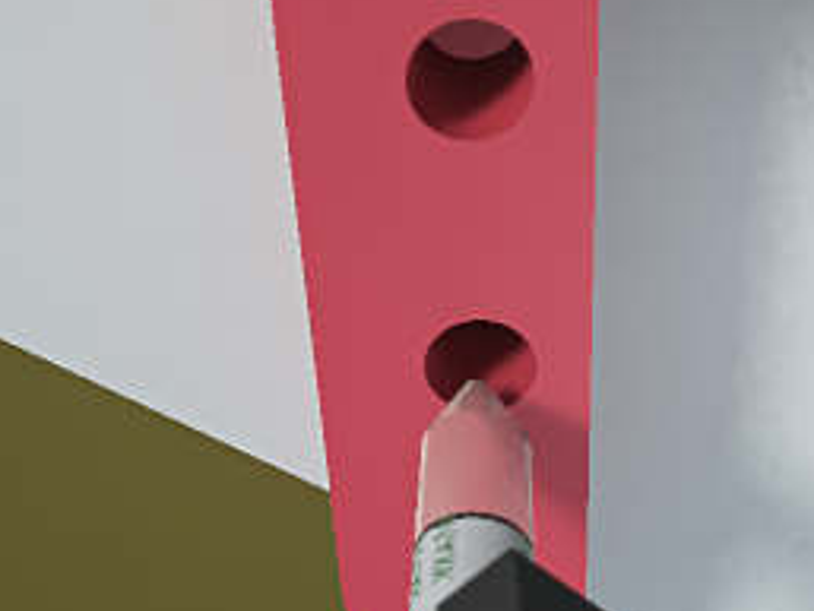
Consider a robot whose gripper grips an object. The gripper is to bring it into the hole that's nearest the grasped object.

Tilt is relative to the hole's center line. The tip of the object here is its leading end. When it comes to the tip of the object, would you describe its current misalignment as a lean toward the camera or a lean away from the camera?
Toward
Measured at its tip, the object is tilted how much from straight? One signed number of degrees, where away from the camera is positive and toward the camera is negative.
-2.7°
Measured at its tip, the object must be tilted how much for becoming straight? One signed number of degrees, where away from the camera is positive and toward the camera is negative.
+2.7°
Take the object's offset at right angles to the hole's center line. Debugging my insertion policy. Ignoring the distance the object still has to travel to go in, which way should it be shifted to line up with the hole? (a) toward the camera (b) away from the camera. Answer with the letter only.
a
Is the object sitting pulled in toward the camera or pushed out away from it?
Pushed out away from the camera, 3.0 mm.
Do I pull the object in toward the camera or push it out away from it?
Pull it in toward the camera, 3.0 mm.
